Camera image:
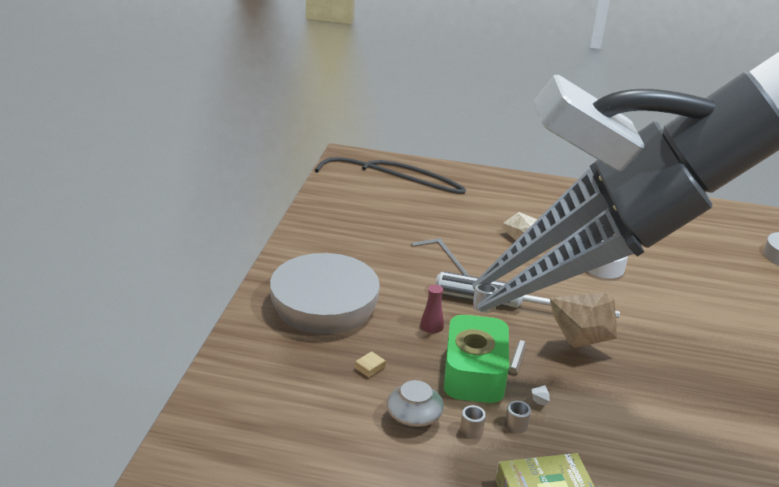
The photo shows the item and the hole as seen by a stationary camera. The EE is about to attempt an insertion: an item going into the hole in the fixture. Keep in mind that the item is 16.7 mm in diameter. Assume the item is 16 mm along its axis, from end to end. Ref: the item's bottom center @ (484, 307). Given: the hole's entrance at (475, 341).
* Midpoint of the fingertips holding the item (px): (476, 298)
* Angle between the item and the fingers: 47°
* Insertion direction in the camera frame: [-0.06, 0.85, 0.53]
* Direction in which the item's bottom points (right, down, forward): [-0.06, 0.93, 0.37]
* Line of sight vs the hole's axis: 52°
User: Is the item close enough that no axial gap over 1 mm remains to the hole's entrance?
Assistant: No
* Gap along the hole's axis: 28.8 mm
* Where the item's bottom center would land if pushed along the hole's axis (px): (479, 339)
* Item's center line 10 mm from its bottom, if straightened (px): (485, 296)
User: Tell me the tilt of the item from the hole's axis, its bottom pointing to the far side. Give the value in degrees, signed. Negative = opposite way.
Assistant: -10
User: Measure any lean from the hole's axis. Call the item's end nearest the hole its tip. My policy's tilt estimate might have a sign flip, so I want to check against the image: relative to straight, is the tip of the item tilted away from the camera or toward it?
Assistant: The tip is tilted toward the camera.
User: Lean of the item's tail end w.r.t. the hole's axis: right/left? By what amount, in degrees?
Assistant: 1° left
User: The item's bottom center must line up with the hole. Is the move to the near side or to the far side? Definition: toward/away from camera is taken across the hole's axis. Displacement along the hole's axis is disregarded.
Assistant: Near side
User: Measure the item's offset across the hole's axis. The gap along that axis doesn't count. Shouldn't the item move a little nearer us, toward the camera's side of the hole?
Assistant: Yes
